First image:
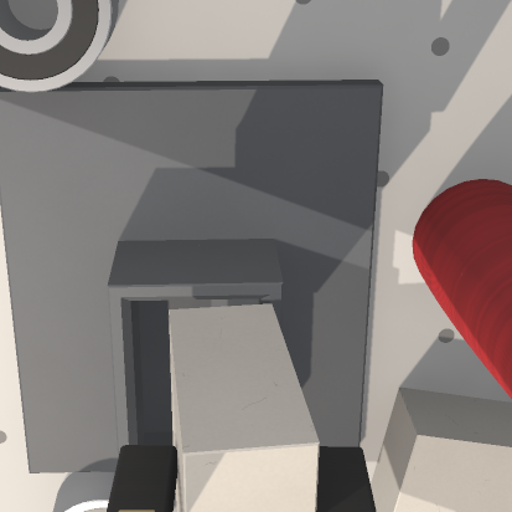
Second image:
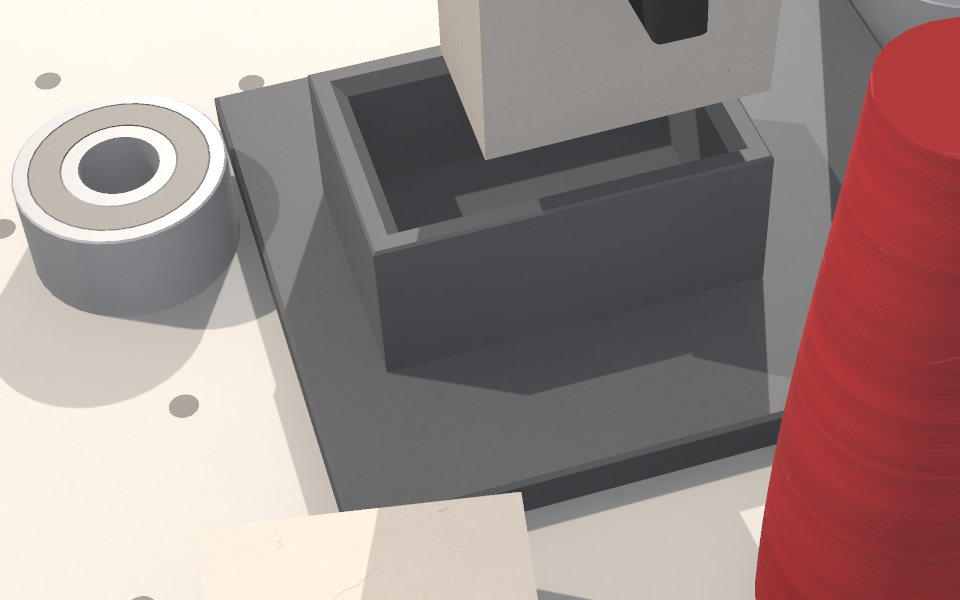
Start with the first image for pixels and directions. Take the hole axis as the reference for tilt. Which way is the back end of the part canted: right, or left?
It's canted right.
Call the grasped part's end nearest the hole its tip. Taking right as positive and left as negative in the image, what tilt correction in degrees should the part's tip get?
5°
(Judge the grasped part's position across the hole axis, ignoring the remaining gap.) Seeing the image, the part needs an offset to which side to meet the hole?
The left
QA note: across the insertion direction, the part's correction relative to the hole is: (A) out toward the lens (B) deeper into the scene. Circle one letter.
B
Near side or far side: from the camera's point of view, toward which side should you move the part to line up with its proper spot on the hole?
Far side
